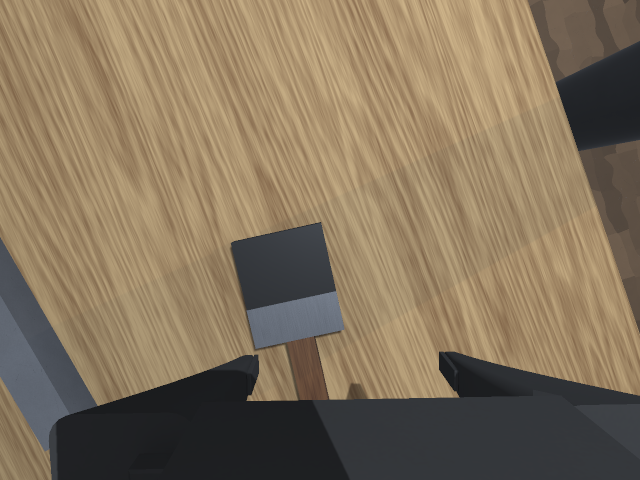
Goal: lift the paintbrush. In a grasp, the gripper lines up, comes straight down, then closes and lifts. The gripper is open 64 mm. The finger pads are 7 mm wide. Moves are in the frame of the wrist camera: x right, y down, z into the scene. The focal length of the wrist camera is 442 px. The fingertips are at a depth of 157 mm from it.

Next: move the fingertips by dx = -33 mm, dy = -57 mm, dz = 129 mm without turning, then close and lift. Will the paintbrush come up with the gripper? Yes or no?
No

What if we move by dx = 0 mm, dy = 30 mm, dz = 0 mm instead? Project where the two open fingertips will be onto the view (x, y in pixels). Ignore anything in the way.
[258, 449] and [438, 445]

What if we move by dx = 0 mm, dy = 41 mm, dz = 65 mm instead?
[275, 408] and [403, 406]
